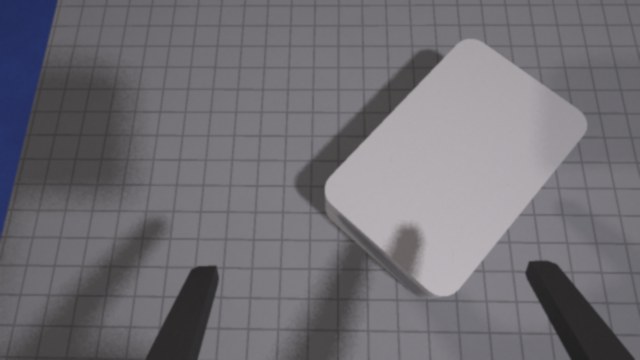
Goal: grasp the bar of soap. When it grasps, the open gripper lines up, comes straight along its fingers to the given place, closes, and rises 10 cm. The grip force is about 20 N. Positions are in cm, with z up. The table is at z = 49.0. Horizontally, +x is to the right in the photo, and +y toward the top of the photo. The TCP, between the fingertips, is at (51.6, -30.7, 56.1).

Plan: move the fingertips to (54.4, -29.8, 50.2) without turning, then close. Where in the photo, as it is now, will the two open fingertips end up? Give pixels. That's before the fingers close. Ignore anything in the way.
(333, 263) and (528, 260)

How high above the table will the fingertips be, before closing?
1.2 cm

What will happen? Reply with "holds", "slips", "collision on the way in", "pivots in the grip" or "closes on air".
slips
